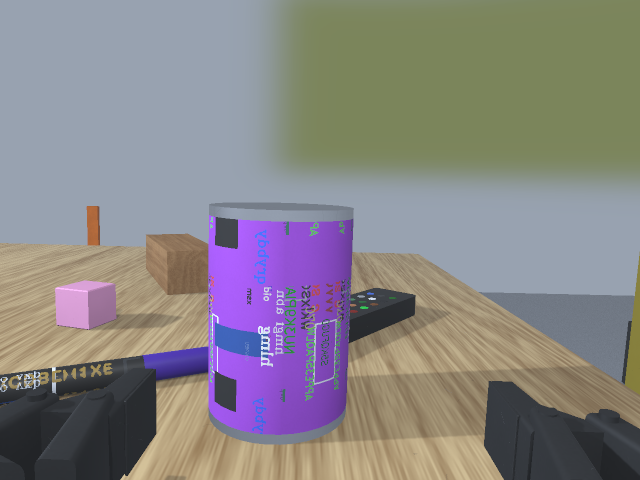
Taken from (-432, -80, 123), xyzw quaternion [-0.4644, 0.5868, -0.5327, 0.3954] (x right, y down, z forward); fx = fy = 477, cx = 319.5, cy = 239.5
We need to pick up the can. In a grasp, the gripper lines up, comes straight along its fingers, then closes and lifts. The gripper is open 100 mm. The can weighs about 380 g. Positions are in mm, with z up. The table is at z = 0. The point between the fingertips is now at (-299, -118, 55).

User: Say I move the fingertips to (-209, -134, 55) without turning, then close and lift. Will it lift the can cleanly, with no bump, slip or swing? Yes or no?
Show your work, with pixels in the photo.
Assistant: Open fingertips: (204, 316) and (406, 323)
Their height above the table: 55 mm
Way in: clear.
The fingers overlap it by 19 mm from their tips.
They meet a corner or a slope.
That's too steep for friction to hold.
Answer: No

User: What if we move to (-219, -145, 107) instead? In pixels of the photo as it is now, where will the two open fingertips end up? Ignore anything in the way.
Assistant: (229, 212) and (443, 219)

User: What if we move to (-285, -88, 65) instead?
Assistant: (61, 360) and (379, 371)

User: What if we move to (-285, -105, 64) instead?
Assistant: (119, 359) and (428, 370)
